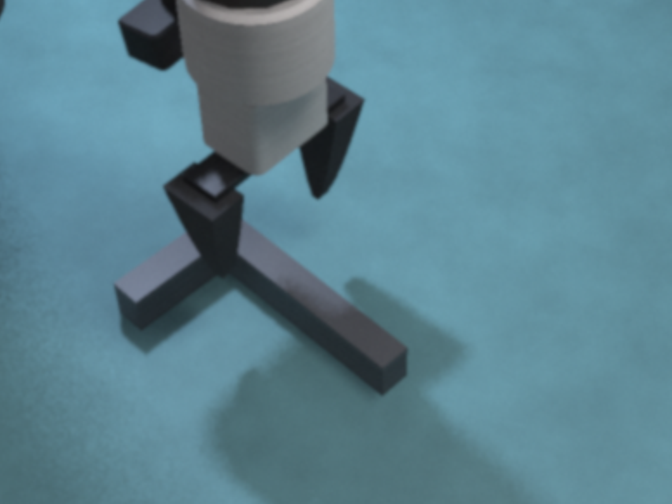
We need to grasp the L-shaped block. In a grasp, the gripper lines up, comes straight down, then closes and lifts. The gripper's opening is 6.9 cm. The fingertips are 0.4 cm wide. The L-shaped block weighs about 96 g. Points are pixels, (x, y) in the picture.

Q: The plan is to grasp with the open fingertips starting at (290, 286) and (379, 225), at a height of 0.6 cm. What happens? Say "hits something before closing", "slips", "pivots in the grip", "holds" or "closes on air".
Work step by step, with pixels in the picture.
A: Way in: a finger hits the L-shaped block at (283, 270).
Answer: hits something before closing
